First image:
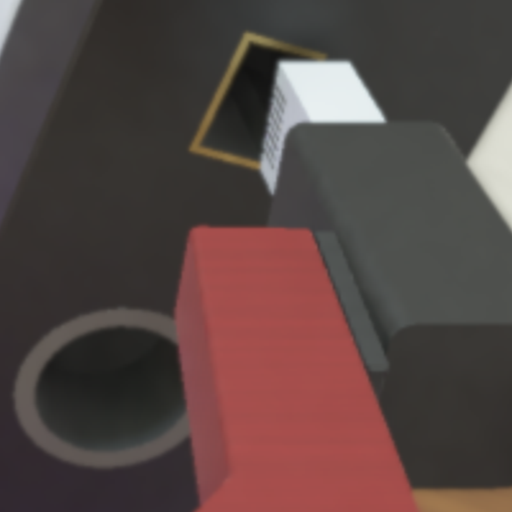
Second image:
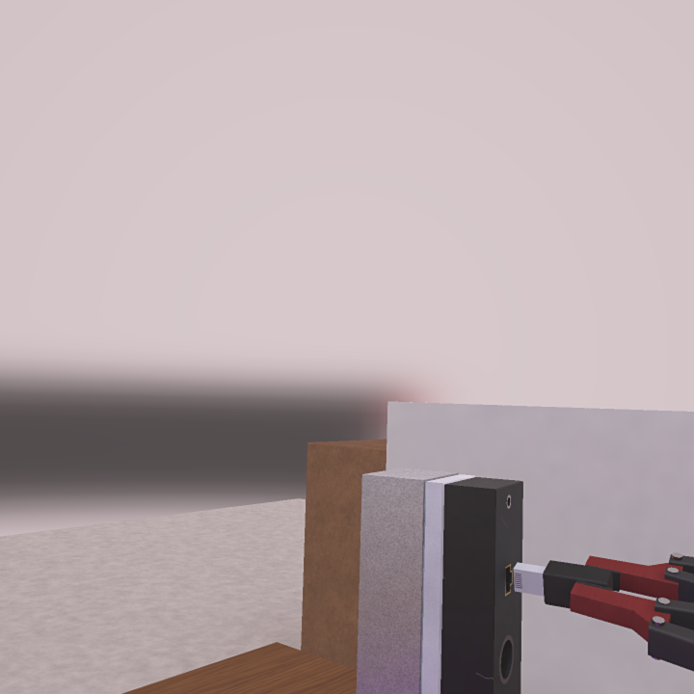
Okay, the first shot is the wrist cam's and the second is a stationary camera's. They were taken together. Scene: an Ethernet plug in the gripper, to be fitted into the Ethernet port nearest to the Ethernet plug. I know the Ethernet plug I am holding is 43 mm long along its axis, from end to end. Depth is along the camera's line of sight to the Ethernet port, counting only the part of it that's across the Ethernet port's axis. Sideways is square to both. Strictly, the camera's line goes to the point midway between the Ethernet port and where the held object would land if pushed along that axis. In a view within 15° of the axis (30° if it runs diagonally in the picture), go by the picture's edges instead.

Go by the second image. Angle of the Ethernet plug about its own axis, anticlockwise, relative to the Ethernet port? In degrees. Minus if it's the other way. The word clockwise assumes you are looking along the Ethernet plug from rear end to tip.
16
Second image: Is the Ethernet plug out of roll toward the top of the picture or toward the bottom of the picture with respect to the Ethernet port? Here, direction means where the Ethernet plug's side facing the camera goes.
Down
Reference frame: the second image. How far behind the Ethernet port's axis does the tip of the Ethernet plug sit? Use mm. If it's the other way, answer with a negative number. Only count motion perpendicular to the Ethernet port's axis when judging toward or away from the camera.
3.2
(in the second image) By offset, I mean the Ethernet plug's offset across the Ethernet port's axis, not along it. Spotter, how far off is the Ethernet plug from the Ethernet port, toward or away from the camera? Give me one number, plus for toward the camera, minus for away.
-3.2 mm
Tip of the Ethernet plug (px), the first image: [303, 115]
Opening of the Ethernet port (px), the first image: [256, 103]
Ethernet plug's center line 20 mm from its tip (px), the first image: [365, 231]
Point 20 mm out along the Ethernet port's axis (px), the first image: [312, 214]
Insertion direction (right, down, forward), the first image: [-0.04, -0.52, 0.85]
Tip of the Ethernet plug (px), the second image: [515, 576]
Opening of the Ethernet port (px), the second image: [507, 579]
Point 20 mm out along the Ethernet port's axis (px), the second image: [549, 586]
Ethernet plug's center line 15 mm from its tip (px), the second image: [547, 581]
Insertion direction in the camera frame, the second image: [-0.86, 0.01, 0.51]
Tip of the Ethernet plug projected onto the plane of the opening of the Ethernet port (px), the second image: [510, 575]
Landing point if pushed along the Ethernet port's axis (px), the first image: [296, 102]
